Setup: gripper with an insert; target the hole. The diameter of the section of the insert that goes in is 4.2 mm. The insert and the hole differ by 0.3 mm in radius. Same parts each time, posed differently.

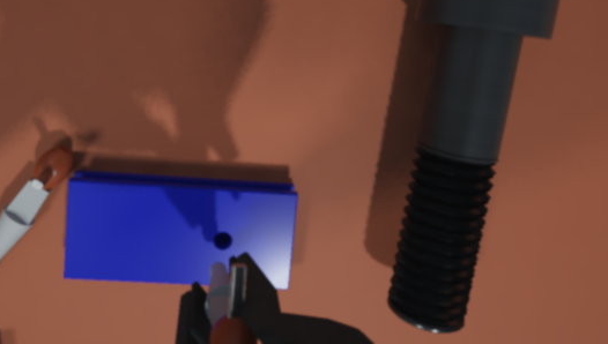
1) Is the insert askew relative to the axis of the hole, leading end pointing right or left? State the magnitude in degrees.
4° left
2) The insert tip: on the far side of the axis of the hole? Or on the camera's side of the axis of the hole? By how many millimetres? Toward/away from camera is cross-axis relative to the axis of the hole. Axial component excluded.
4 mm to the far side
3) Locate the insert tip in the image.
(218, 269)

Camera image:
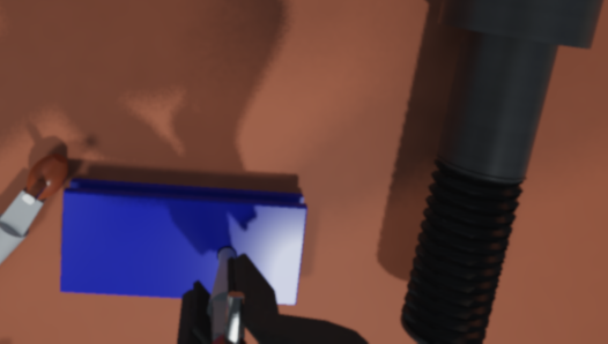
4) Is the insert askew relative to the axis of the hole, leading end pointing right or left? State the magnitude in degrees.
0°
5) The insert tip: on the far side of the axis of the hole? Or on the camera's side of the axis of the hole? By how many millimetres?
0 mm
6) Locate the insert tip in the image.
(226, 255)

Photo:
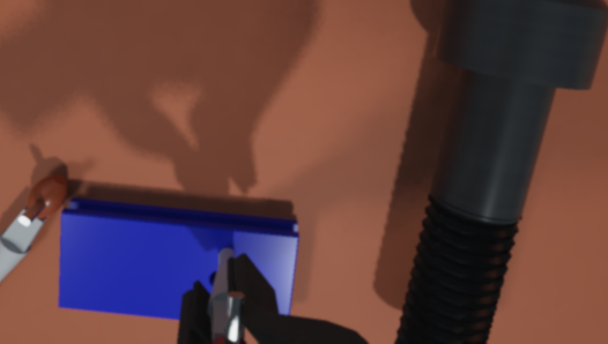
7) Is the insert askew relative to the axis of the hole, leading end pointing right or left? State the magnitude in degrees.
5° left
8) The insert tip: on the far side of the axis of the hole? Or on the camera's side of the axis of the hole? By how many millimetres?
7 mm to the camera's side
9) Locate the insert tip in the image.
(226, 255)

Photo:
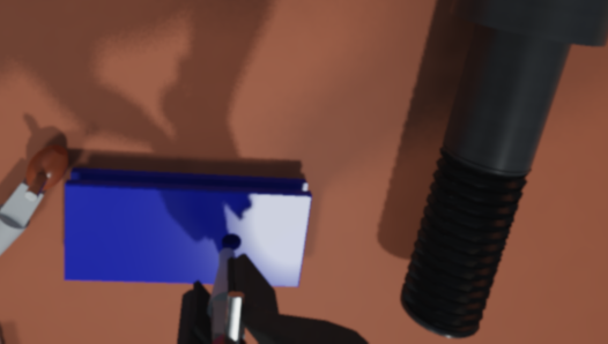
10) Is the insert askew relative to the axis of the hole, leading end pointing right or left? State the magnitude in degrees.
2° right
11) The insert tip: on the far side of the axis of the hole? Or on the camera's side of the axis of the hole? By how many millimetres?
3 mm to the far side
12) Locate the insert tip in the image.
(226, 255)

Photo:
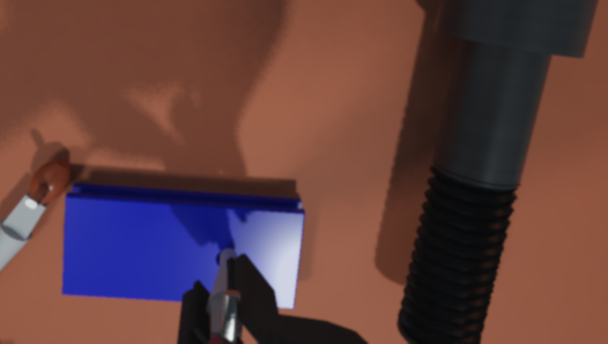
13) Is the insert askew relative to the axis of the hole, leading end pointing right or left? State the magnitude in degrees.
1° right
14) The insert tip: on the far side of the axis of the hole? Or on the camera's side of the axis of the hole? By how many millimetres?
2 mm to the camera's side
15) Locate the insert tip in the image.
(228, 255)

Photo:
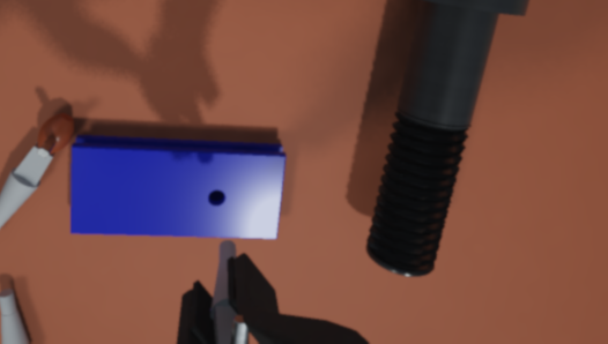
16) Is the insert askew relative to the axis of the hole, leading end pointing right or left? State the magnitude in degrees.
2° right
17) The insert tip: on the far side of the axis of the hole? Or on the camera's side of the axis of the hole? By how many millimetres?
2 mm to the far side
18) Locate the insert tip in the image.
(227, 246)
